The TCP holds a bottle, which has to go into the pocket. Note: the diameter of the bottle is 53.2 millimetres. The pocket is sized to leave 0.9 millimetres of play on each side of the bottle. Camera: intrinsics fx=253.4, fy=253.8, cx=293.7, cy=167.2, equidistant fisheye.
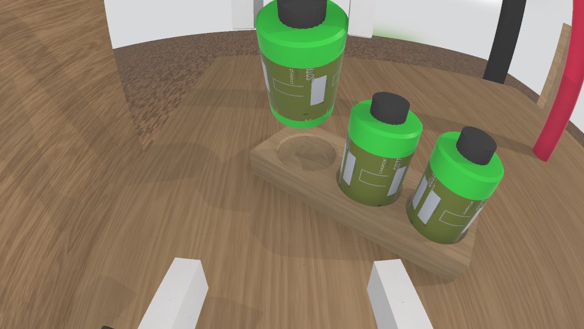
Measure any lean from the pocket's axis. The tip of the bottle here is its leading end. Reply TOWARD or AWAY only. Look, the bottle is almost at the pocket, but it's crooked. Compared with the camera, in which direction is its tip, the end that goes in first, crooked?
AWAY
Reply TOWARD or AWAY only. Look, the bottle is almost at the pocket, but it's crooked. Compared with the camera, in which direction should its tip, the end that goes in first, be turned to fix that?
TOWARD
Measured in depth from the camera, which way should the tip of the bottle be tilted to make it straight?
Toward the camera
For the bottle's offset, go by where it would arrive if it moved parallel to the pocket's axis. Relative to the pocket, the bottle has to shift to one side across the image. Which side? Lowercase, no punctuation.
right
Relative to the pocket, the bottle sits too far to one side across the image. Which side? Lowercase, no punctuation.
left
